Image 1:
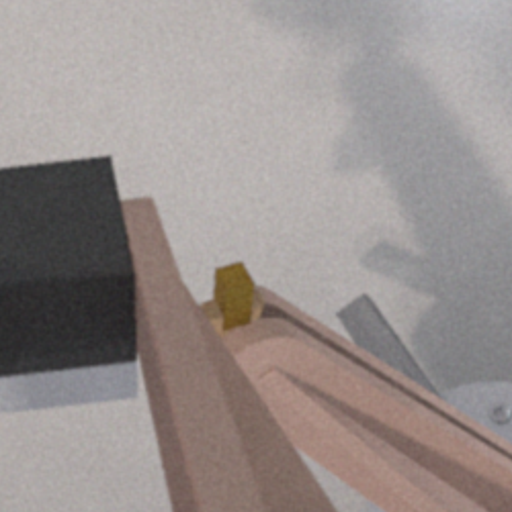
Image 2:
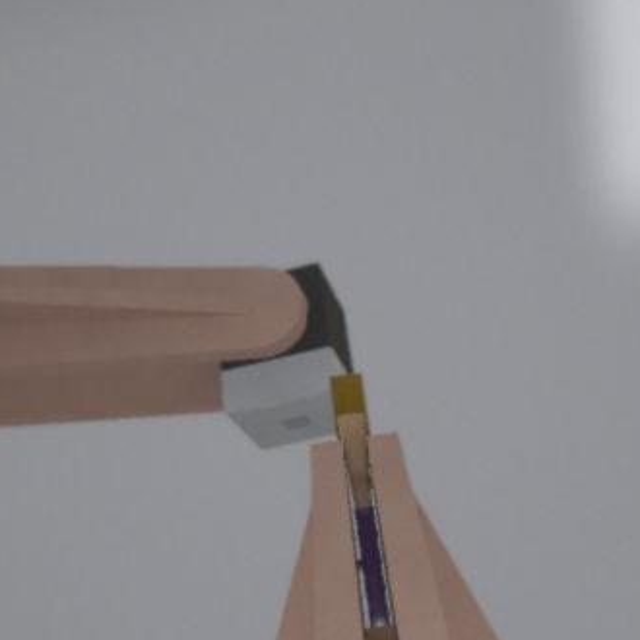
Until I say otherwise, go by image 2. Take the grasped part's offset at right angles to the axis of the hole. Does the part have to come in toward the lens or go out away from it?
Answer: out

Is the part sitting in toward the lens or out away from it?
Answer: in

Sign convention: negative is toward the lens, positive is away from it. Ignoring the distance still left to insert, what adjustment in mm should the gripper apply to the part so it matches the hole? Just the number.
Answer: 29

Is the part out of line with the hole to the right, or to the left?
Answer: right

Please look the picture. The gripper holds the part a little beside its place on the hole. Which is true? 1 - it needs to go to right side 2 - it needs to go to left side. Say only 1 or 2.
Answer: 2

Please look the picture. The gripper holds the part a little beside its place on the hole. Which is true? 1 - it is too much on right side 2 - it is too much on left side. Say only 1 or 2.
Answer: 1

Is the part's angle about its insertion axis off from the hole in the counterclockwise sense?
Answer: No.
